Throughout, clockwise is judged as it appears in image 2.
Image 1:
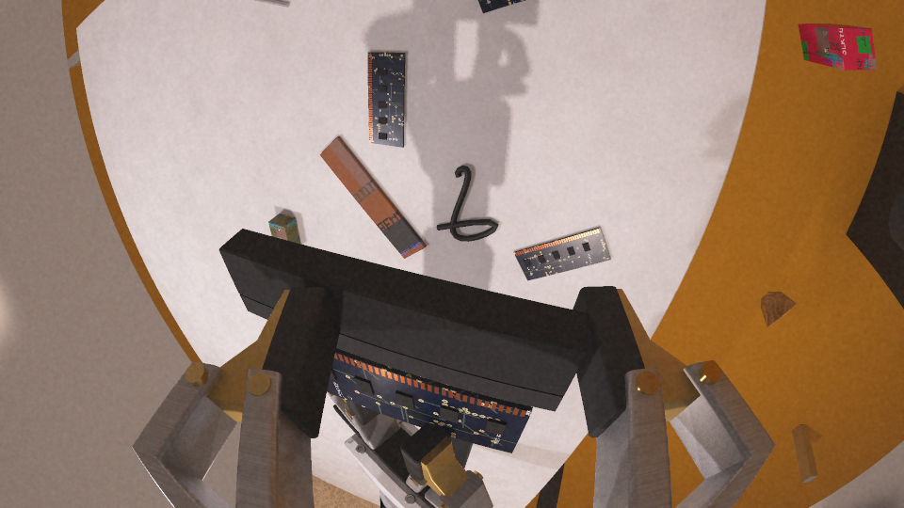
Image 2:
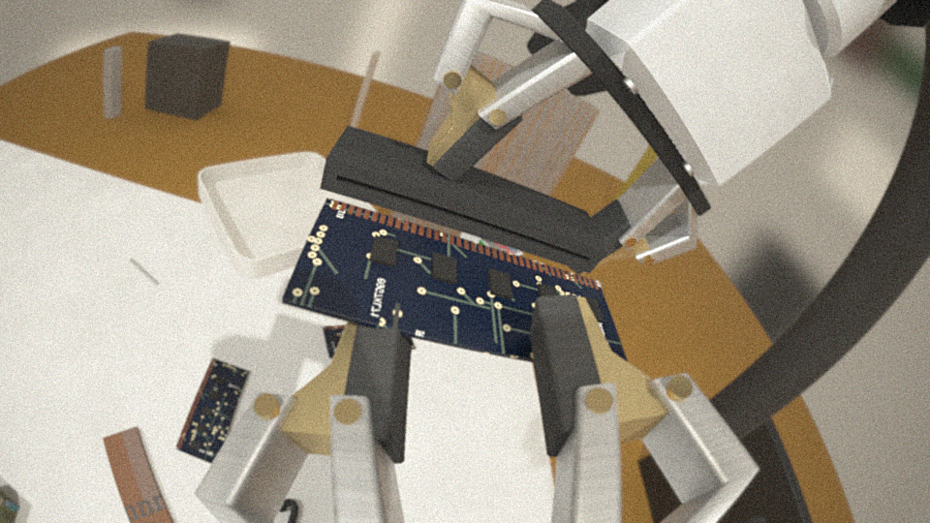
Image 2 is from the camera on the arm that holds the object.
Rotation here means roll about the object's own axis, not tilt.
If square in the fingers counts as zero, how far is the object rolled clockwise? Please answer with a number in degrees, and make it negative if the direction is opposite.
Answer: 25

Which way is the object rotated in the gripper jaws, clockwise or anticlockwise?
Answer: clockwise
